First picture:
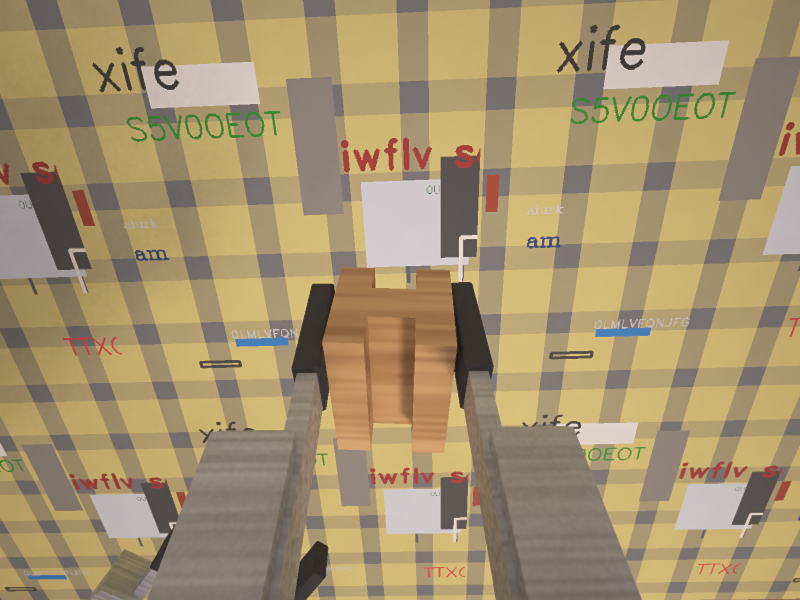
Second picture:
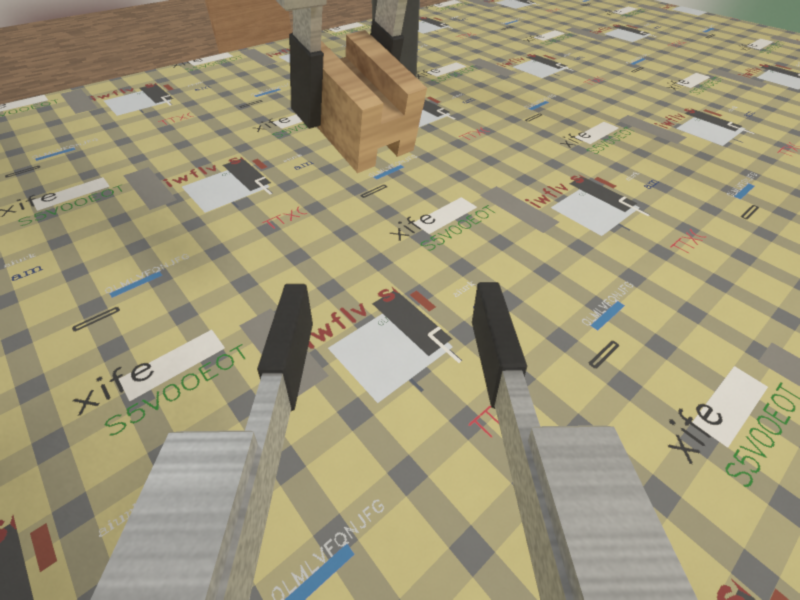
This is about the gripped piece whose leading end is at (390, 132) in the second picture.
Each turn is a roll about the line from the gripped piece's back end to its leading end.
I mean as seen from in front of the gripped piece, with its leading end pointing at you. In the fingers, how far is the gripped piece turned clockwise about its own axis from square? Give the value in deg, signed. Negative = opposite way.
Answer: -3

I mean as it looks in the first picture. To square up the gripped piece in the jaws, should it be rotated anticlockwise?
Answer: yes

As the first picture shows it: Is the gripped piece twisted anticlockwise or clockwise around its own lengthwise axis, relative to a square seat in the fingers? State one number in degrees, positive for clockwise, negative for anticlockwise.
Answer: 3
